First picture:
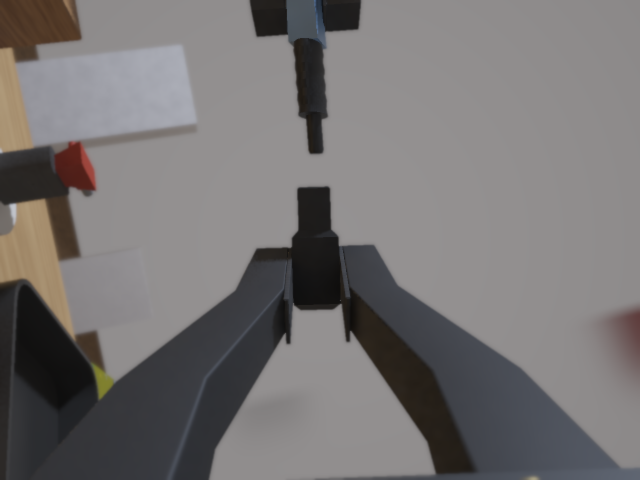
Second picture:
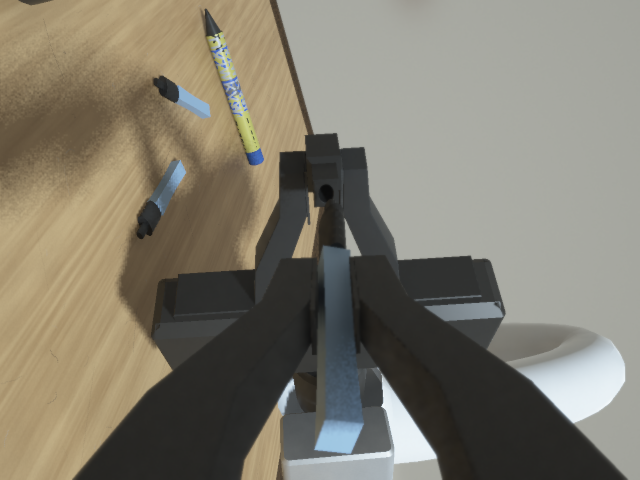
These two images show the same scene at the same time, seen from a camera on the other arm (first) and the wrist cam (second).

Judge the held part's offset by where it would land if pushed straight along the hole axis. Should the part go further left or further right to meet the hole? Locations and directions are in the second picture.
left

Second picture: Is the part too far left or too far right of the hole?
right

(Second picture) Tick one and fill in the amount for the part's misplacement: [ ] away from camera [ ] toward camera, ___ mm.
Toward camera, 0.9 mm

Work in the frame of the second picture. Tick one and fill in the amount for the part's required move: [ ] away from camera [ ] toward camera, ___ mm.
Away from camera, 0.9 mm

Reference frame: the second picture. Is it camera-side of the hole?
Yes.

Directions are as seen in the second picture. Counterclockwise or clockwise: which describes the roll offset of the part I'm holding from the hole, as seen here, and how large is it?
Clockwise, 13.8°.

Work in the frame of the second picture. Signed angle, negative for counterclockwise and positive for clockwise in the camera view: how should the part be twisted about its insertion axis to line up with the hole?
-13.8°

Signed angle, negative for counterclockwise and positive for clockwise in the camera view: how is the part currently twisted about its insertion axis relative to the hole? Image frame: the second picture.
13.8°

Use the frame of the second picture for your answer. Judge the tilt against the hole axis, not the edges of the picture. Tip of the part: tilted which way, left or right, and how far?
2.6° to the right

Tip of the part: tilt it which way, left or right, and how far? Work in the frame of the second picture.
2.6° to the left

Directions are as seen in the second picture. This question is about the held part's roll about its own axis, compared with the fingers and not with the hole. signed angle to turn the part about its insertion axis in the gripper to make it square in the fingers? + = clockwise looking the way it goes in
-13.8°

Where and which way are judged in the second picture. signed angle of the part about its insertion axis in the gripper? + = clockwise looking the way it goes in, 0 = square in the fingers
+13.8°
